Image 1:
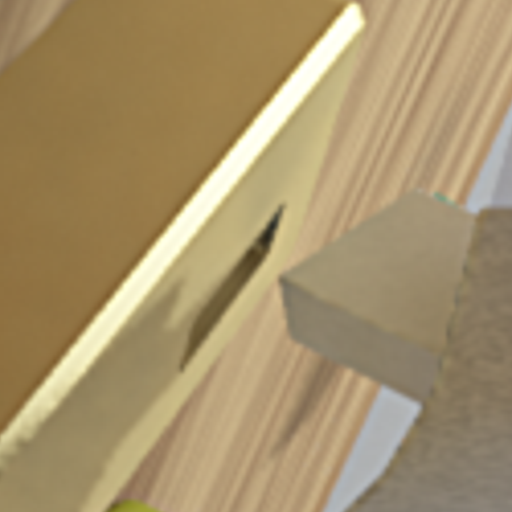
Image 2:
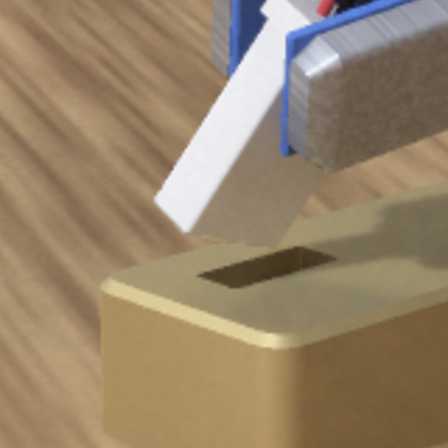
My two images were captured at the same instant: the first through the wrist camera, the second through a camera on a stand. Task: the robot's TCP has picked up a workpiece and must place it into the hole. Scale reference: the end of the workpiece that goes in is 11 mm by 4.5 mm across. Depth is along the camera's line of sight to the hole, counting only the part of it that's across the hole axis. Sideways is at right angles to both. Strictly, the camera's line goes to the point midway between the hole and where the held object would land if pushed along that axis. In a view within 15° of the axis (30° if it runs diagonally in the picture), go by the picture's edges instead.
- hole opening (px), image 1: (233, 286)
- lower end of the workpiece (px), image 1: (351, 261)
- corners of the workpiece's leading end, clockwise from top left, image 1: (274, 274), (414, 183), (422, 248), (286, 340)
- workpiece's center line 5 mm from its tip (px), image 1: (416, 291)
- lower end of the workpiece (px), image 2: (214, 226)
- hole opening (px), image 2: (268, 267)
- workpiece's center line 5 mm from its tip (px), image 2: (248, 173)
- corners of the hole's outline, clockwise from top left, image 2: (193, 275), (299, 245), (341, 258), (235, 289)
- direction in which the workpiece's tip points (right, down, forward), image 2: [-0.53, 0.79, 0.31]
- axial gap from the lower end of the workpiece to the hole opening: 4.5 mm
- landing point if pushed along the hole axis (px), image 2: (214, 282)
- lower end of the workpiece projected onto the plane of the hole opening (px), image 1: (279, 223)
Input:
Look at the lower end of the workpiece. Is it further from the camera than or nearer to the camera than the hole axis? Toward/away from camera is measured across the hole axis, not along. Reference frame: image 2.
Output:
nearer
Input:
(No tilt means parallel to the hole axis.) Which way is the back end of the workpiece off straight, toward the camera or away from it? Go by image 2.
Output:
Toward the camera, by 4°.
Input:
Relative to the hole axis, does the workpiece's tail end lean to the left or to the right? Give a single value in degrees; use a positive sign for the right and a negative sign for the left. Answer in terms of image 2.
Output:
31
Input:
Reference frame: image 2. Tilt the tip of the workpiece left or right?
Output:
Right
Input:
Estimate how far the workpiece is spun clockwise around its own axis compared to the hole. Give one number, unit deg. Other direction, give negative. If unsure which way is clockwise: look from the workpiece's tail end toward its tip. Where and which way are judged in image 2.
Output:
-1
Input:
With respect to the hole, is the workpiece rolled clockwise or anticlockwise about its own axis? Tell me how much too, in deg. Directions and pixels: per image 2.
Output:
anticlockwise, 1°
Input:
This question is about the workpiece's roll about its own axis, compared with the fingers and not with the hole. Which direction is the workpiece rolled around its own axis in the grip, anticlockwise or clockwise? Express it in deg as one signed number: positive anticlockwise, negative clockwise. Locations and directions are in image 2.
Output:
5
